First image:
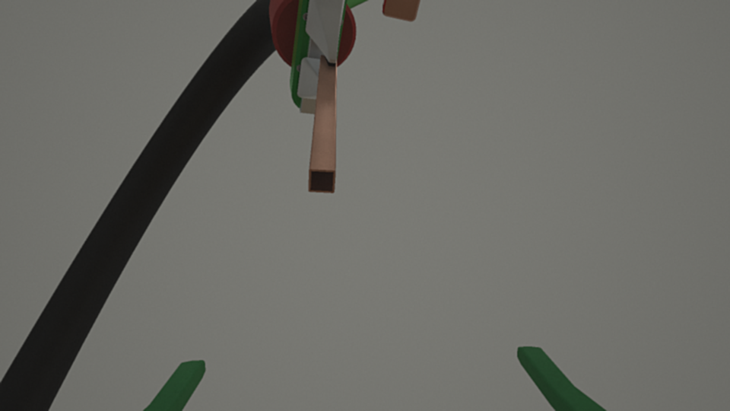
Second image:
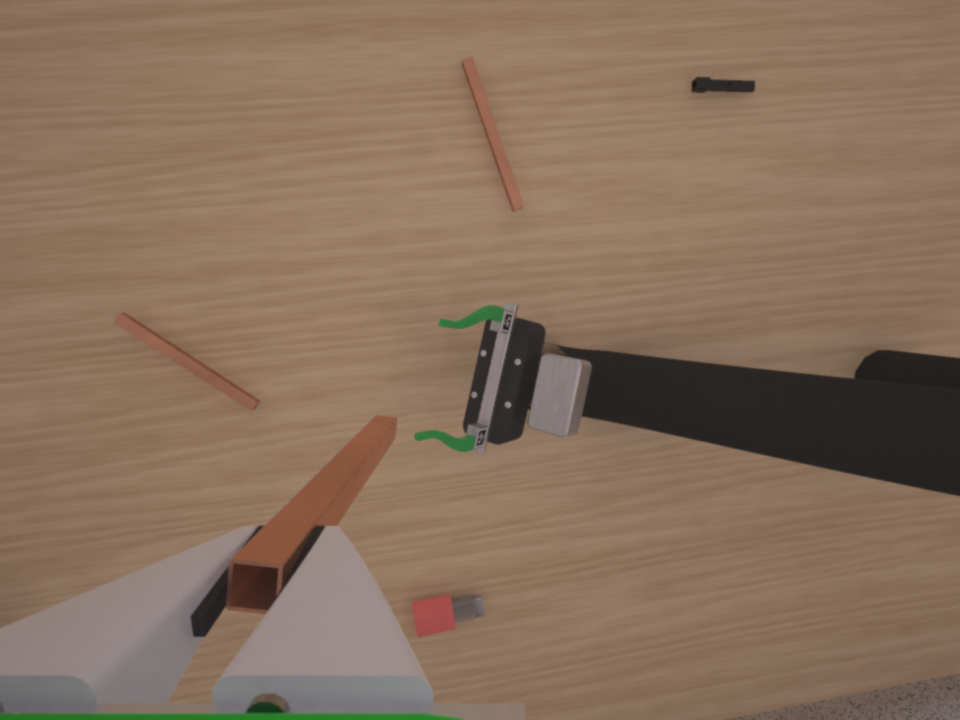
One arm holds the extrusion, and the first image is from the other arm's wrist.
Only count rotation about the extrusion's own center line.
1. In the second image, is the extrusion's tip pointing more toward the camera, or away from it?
away

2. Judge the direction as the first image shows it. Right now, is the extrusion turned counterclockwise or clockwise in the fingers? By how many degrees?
counterclockwise, 6°

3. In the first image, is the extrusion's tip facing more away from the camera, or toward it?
toward

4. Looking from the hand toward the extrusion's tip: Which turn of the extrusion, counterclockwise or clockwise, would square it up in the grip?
counterclockwise

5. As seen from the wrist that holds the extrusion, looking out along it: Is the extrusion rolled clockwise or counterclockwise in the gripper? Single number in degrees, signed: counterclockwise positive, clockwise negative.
-6
